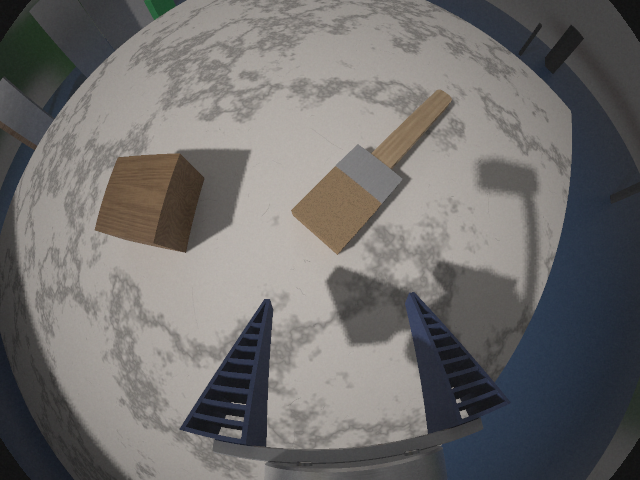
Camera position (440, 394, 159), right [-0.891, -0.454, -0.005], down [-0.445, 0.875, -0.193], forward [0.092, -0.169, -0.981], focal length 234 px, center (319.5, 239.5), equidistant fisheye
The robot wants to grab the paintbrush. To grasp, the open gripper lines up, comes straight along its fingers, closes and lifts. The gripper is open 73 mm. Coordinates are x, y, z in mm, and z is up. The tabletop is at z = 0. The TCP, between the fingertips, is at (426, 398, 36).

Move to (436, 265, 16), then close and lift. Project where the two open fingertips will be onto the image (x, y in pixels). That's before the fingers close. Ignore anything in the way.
(355, 130) and (440, 136)

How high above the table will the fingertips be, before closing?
16 mm

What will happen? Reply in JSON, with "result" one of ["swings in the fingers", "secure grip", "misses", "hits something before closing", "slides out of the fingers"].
{"result": "slides out of the fingers"}
